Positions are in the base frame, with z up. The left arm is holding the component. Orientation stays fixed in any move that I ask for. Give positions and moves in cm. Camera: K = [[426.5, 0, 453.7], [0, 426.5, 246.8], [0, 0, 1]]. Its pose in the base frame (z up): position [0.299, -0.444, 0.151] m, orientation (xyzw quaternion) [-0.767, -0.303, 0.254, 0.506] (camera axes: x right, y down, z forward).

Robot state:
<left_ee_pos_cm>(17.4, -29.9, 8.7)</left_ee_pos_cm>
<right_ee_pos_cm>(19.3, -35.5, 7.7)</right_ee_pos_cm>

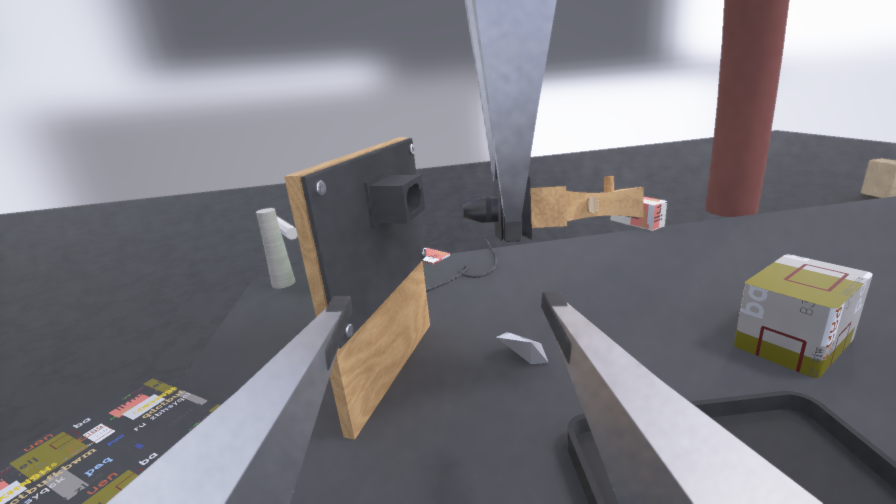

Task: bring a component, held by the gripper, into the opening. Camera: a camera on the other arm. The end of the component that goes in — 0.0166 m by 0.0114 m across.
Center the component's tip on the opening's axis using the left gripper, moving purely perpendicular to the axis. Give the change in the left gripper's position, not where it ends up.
(0.0, 0.0, 0.6)
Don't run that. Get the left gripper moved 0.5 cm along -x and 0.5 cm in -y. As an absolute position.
(16.9, -30.4, 8.7)
